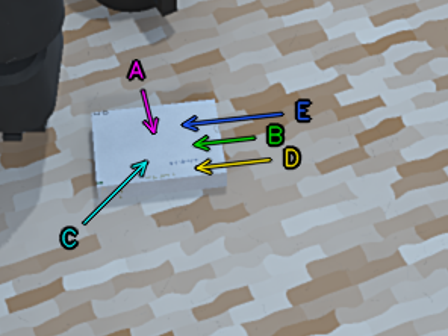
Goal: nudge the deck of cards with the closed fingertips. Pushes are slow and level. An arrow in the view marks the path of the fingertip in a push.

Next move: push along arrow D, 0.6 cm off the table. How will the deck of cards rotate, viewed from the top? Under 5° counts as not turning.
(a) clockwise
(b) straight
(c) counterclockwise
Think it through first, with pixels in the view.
The push goes from (269, 159) to (197, 168).
In the view, it goes mostly left.
The center of mass is at (158, 149).
The push's line passes below the center of mass.
Pushing left, below the center of mass, turns it clockwise.
Answer: a
